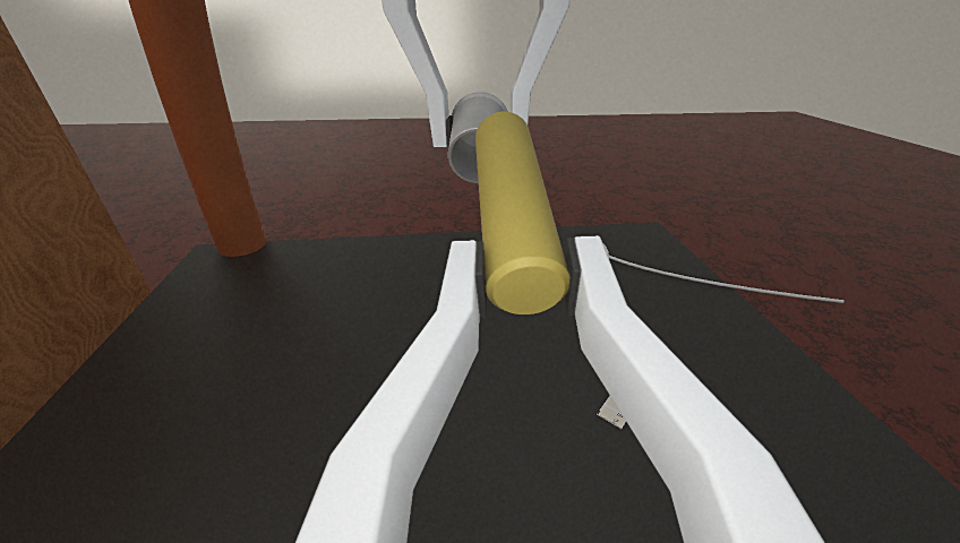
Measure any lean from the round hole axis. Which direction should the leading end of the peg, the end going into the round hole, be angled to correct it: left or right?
right
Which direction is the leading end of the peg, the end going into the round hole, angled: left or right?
left
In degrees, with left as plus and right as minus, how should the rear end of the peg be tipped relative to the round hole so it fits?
+4°
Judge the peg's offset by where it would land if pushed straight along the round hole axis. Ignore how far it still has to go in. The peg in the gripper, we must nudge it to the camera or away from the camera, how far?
Away from the camera, 17.9 mm.
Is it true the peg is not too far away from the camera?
Yes
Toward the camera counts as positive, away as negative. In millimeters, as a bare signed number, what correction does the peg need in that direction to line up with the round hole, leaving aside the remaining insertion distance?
-17.9
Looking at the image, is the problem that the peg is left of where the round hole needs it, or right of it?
It's right of it.
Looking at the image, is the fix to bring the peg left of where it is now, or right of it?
The fix is to bring it left.
